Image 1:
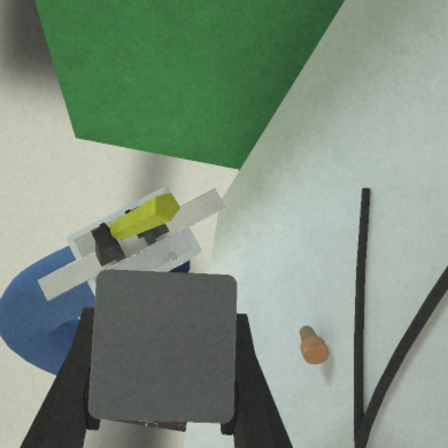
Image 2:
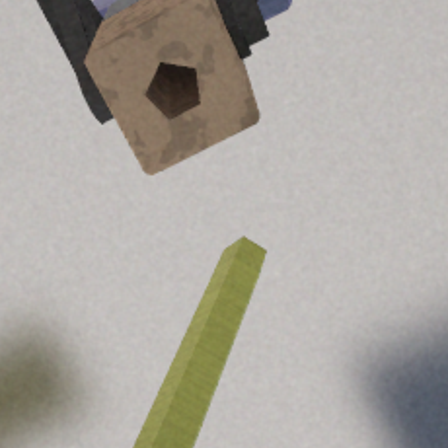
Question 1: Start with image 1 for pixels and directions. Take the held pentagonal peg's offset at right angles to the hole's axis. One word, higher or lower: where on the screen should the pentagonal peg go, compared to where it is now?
lower
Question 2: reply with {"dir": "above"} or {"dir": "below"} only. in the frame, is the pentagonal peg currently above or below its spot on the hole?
{"dir": "above"}
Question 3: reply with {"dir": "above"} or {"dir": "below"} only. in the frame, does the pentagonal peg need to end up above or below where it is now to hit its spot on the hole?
{"dir": "below"}
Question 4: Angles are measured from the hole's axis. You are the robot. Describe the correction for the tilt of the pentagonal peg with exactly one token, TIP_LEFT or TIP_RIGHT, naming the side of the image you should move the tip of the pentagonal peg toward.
TIP_LEFT
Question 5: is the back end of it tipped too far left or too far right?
left
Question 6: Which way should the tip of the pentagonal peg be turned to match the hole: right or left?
Left
